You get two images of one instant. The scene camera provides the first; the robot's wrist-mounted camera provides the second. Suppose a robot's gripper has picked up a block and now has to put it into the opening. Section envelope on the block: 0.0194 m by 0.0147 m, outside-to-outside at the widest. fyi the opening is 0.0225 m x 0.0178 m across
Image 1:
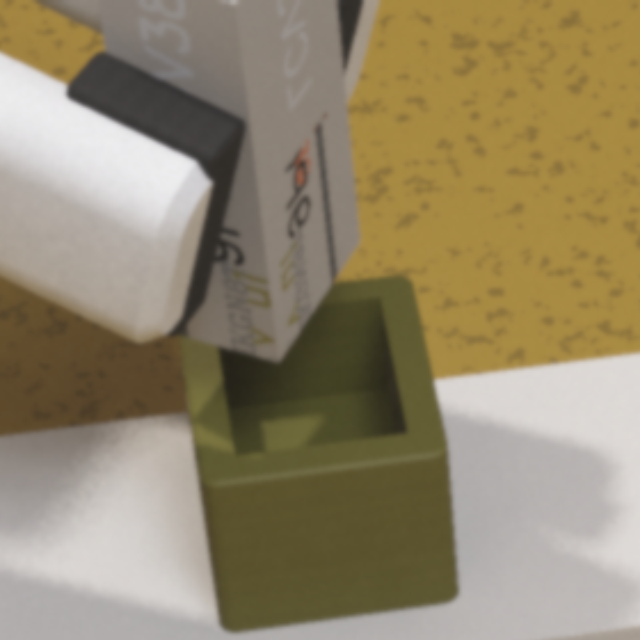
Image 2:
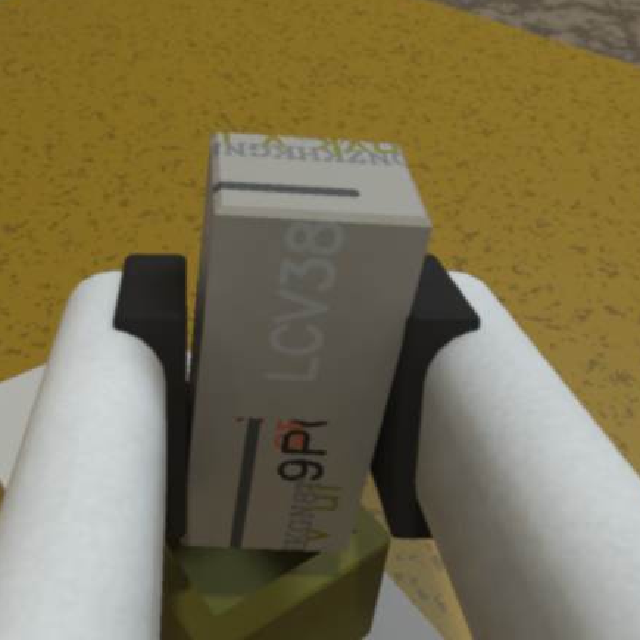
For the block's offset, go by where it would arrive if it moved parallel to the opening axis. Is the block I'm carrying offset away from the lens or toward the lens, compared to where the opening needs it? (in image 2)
It's offset toward the lens.
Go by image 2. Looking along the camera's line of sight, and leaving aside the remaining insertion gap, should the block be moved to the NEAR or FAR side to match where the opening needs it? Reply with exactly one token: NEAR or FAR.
FAR
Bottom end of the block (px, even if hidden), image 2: [259, 499]
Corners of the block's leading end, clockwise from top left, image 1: [235, 217], [353, 248], [276, 361], [156, 328]
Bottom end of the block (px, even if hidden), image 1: [255, 288]
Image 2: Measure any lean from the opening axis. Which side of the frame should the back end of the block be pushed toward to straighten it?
Left
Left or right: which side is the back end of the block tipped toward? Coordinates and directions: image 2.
Right
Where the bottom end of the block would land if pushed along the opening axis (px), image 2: [254, 552]
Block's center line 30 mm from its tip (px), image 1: [227, 62]
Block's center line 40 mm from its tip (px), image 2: [304, 234]
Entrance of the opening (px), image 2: [248, 520]
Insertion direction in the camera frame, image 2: [-0.01, 0.83, 0.55]
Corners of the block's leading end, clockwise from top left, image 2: [186, 453], [325, 460], [340, 550], [185, 544]
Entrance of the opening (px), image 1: [309, 374]
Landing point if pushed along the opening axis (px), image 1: [265, 367]
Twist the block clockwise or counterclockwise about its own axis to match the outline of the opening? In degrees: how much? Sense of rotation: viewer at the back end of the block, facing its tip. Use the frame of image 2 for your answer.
Counterclockwise, 32.3 degrees
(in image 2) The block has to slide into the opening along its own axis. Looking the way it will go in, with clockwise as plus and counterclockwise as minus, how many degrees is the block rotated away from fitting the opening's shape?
+32.3°
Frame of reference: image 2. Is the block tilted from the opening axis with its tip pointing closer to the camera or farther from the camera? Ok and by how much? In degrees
Closer, 1.9 degrees
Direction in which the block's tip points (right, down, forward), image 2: [-0.07, 0.85, 0.53]
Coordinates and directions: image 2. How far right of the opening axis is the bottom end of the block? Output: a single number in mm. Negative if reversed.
1.2
